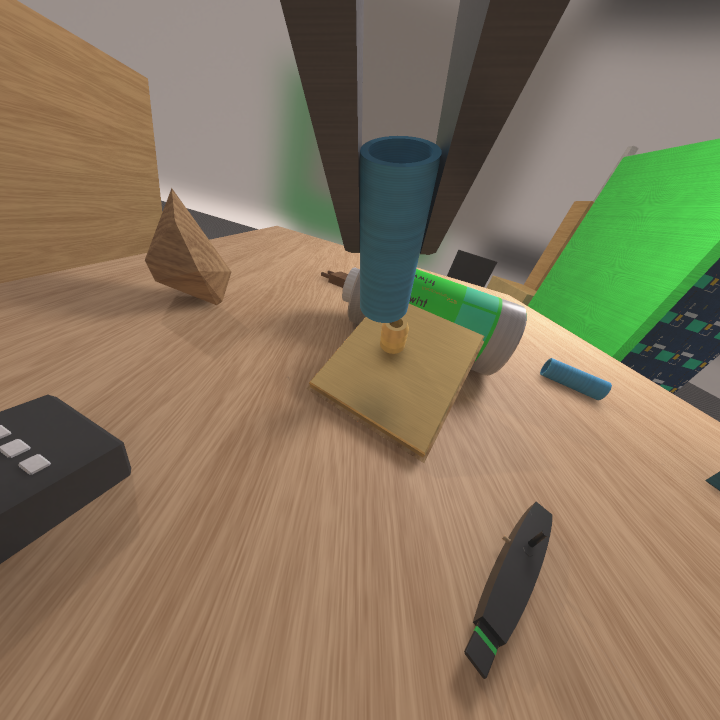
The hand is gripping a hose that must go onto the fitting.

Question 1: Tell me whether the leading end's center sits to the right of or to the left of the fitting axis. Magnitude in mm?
Left, 7 mm
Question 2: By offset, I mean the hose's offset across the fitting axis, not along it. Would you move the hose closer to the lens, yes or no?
No
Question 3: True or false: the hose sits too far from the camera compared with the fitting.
False
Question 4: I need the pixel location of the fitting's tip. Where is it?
(396, 322)
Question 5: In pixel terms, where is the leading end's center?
(383, 305)
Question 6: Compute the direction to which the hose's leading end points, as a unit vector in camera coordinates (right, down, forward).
[0.01, 0.55, 0.84]
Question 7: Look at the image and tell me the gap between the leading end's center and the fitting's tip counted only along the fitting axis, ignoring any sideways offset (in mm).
29 mm
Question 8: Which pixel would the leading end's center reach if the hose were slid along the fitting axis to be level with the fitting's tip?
(379, 348)
